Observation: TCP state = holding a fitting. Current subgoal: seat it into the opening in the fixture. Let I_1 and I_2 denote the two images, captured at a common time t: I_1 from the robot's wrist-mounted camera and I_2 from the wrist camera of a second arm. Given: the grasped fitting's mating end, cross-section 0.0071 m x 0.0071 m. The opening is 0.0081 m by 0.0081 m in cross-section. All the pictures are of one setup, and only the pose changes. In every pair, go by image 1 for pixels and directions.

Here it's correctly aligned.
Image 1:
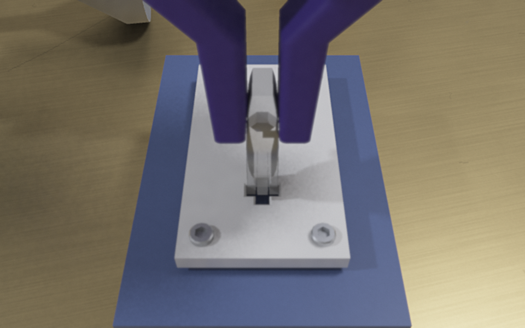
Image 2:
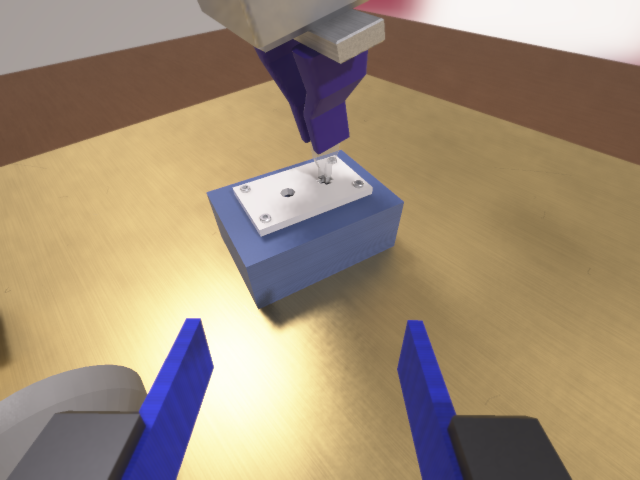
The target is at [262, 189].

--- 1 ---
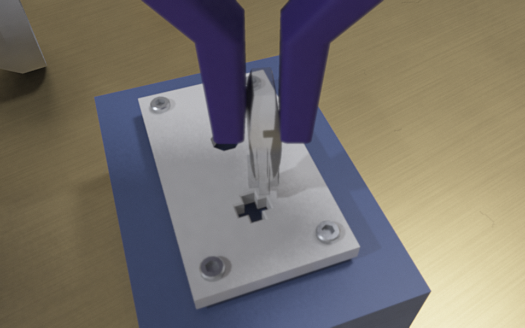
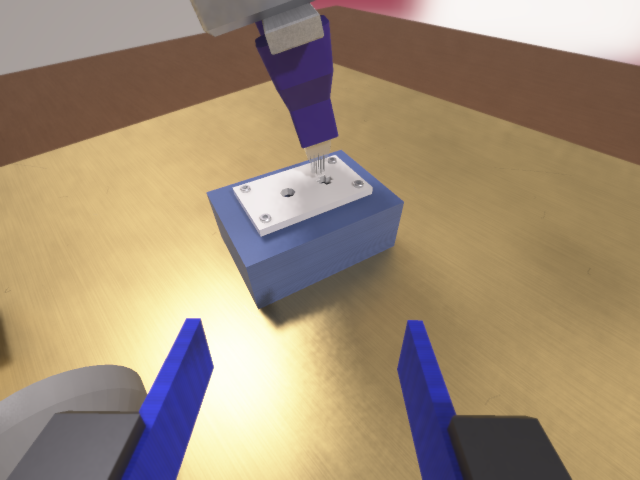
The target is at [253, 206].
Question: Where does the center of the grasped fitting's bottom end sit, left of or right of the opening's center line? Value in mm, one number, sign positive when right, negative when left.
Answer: 2.5

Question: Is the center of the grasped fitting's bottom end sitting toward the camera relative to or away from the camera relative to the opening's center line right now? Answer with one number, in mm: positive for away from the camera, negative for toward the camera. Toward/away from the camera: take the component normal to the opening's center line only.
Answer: 3.7

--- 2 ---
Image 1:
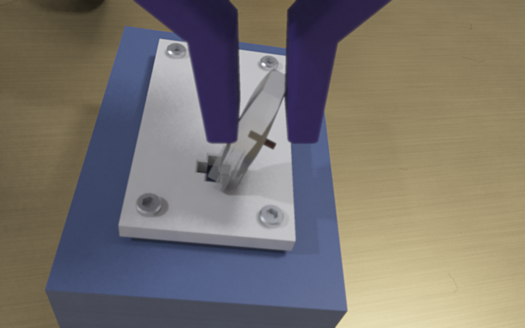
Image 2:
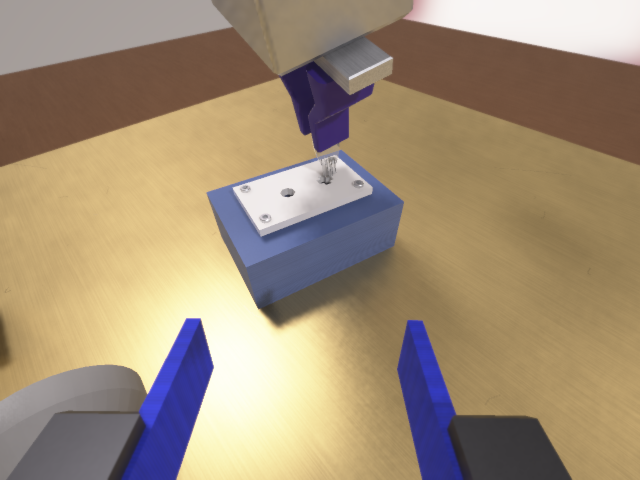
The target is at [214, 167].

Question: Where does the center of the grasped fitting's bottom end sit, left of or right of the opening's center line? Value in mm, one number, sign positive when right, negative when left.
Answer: 2.4

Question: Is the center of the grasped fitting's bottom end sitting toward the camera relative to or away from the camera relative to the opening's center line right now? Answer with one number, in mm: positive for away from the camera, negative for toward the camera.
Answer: -4.1

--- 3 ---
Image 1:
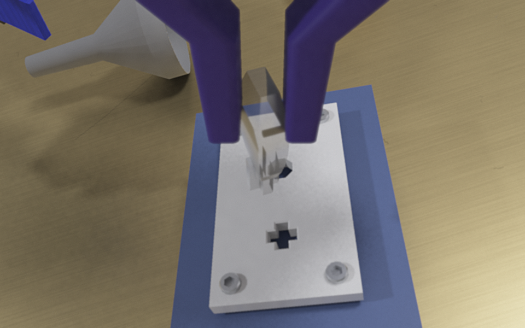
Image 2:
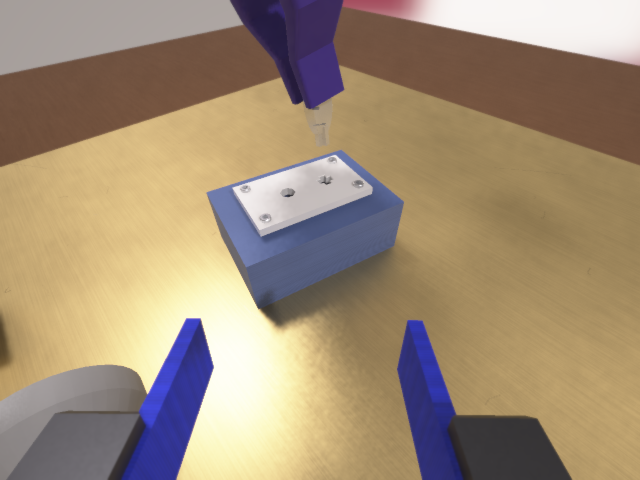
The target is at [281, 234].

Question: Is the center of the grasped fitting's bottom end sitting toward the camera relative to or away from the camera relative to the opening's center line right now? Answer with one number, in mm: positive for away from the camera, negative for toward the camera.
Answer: 1.5

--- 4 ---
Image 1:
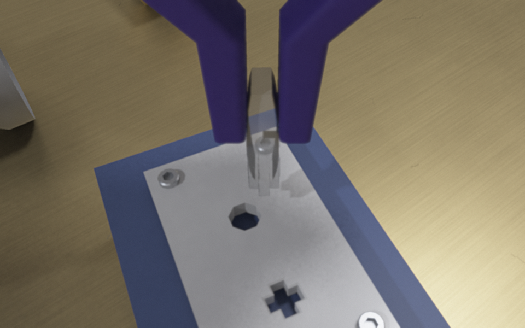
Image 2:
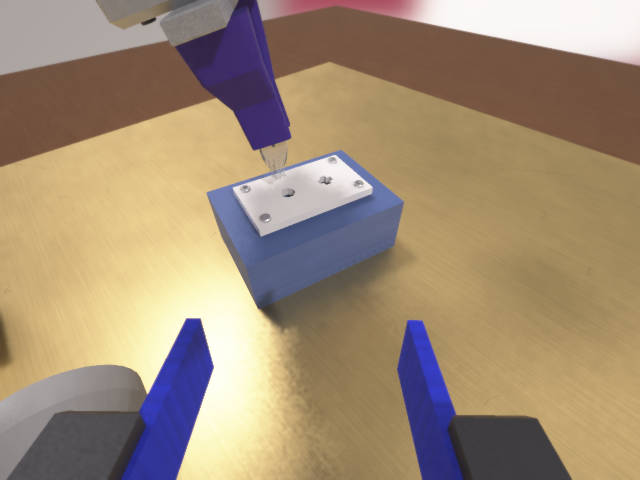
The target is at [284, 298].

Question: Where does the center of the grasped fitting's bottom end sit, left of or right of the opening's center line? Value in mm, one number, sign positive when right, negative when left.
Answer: -4.1

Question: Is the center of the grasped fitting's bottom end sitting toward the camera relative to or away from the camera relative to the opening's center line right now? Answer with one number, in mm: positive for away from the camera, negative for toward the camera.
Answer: 24.9

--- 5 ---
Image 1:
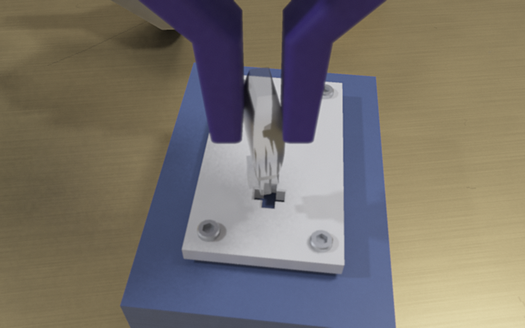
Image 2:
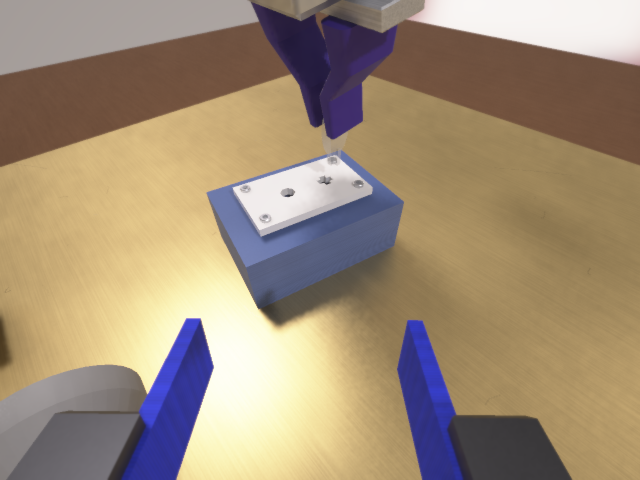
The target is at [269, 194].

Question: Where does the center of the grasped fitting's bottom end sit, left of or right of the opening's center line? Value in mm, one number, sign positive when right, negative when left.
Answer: -1.7

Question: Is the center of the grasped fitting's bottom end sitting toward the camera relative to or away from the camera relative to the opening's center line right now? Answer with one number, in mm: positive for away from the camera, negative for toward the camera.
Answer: -4.3
